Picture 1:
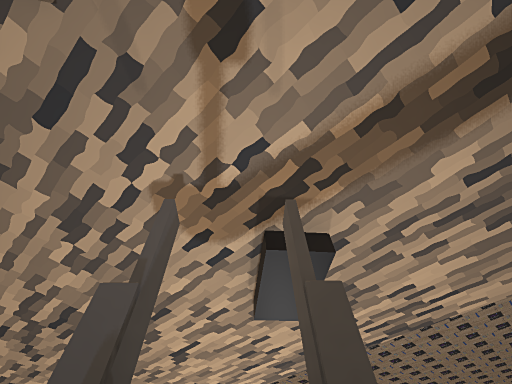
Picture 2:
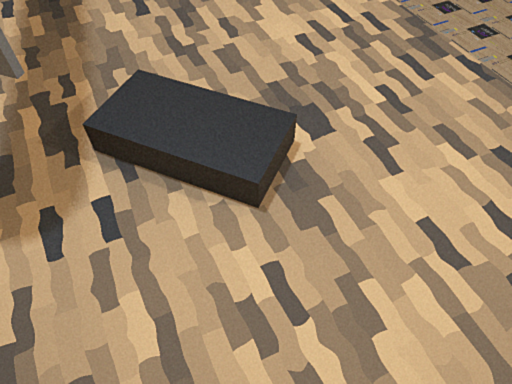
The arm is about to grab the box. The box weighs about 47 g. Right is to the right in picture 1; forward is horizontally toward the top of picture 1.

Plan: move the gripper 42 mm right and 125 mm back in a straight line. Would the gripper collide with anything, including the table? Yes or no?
No
